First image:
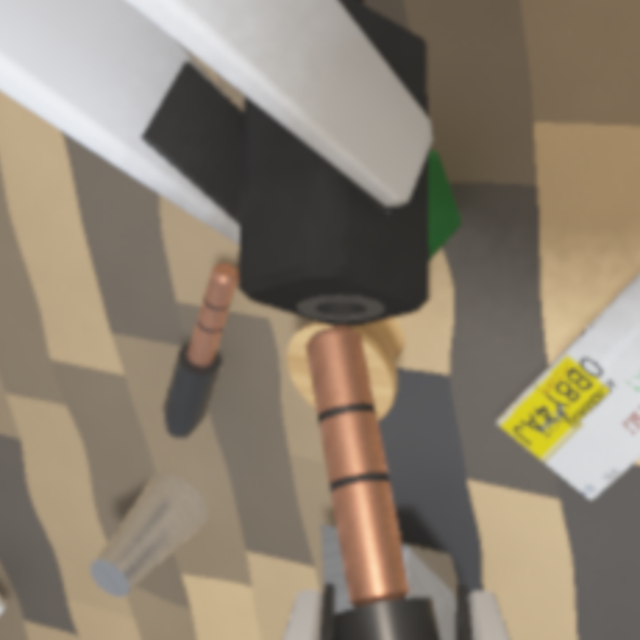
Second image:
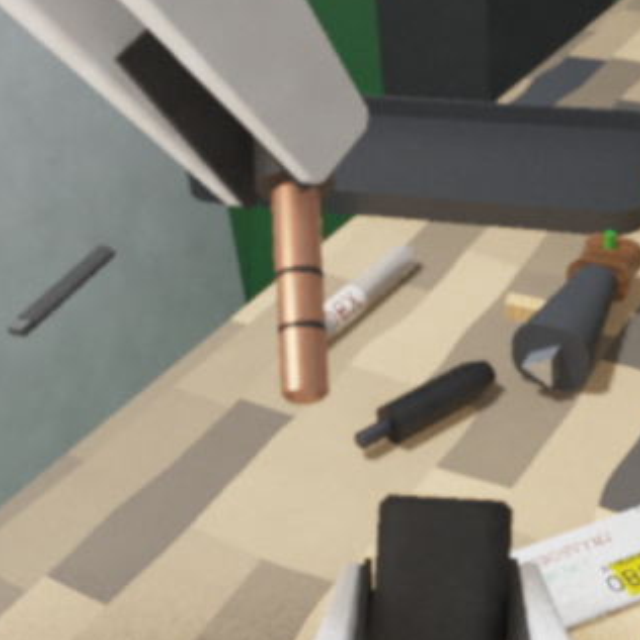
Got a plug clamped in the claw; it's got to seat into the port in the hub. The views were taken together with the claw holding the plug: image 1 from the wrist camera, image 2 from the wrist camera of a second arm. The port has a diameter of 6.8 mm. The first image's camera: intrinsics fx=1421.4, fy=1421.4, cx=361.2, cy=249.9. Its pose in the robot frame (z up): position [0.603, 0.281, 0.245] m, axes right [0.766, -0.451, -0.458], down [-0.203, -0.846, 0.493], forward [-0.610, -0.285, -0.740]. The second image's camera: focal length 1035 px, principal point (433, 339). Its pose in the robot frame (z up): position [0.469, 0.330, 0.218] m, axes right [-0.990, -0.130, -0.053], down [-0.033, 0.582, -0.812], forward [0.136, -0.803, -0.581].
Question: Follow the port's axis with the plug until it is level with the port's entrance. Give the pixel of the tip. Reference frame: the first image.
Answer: (333, 237)
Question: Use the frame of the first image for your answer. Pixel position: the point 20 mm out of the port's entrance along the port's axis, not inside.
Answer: (339, 459)
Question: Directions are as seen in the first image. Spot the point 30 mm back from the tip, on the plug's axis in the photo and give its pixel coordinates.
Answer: (381, 607)
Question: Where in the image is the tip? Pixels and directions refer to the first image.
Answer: (332, 332)
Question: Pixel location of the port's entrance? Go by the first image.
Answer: (341, 308)
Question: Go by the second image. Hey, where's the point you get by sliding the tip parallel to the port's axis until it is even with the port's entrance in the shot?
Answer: (299, 488)
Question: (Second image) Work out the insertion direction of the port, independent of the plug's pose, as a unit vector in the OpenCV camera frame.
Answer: [-0.05, 0.99, -0.15]
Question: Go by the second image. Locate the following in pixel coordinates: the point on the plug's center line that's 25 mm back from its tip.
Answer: (297, 221)
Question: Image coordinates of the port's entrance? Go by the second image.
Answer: (456, 497)
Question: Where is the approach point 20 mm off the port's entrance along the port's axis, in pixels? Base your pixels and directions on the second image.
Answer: (463, 361)
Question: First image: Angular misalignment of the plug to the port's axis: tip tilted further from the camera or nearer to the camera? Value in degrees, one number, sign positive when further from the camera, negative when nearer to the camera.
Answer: 1
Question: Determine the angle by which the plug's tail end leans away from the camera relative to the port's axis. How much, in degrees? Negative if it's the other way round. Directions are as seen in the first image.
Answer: -1
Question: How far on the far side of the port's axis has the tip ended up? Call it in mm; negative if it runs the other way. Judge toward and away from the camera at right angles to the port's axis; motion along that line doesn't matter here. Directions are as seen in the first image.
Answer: -28.2
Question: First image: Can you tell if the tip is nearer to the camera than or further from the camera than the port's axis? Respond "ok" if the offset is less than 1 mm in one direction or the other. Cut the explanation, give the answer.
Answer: Nearer
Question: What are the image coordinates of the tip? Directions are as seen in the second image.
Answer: (305, 401)
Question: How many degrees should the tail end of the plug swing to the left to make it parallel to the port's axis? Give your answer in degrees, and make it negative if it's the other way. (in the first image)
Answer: 11
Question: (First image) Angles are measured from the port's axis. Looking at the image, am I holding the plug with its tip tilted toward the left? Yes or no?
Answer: Yes
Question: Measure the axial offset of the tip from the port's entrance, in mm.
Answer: 11.2 mm
